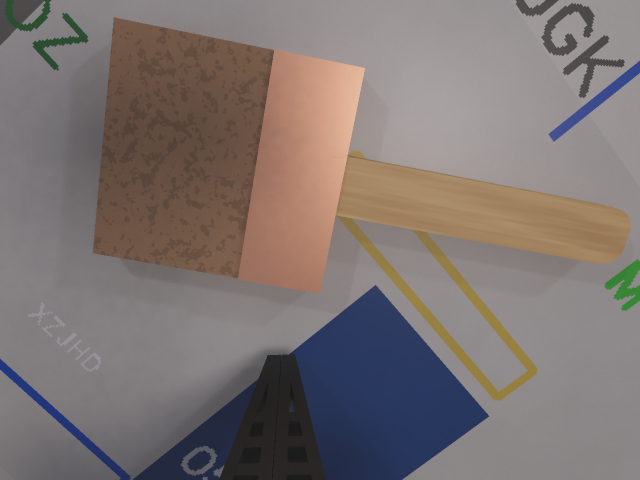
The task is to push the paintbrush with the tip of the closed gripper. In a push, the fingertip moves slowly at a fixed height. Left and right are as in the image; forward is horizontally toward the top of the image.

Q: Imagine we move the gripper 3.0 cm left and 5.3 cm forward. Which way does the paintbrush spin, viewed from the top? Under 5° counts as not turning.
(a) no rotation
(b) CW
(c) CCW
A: b
